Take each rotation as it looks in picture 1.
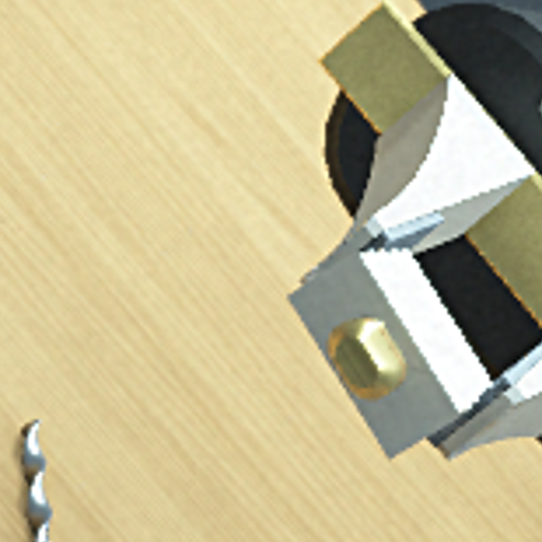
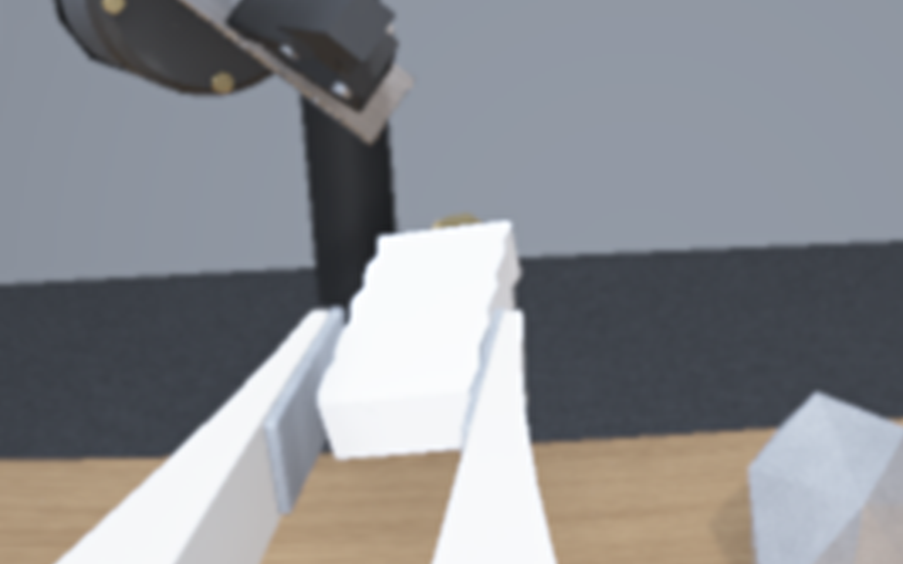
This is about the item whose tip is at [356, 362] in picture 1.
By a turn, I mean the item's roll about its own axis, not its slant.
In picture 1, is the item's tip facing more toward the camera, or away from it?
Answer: Toward

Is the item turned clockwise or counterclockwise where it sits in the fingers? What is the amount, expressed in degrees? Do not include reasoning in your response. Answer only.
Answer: Clockwise, 7 degrees
